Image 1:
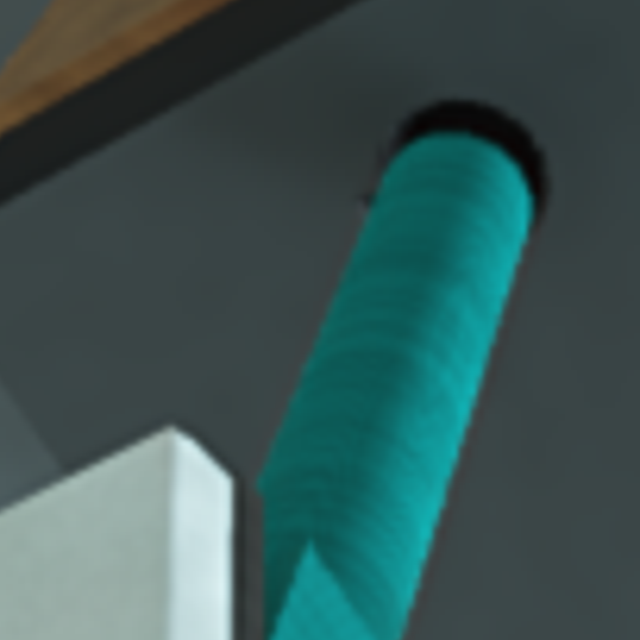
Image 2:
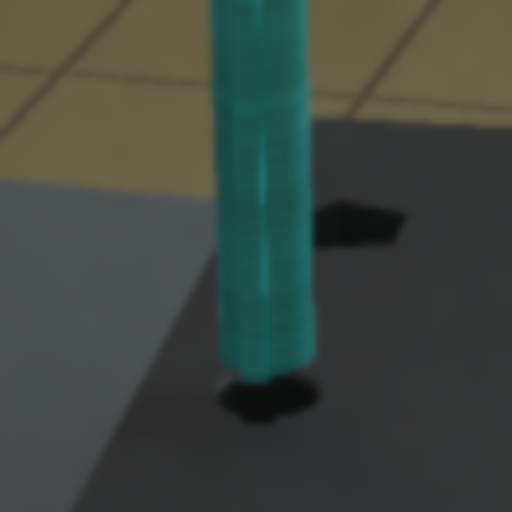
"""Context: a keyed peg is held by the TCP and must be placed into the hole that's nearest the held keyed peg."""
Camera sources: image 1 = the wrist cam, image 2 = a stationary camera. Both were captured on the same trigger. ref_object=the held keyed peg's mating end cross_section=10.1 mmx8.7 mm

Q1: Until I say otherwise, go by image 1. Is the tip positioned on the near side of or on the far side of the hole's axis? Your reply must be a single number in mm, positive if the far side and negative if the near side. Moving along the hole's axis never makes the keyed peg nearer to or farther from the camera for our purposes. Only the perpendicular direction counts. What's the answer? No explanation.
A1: 0
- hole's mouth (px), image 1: (462, 178)
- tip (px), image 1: (455, 201)
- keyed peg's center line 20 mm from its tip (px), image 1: (400, 355)
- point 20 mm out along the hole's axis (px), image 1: (408, 327)
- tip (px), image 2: (266, 358)
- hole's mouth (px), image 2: (267, 393)
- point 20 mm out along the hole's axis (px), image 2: (262, 195)
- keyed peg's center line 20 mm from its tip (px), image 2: (261, 158)
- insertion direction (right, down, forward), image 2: [0.06, 0.90, 0.43]
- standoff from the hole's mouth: 4 mm
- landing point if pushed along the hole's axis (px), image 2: (267, 392)
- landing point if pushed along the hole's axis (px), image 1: (464, 177)
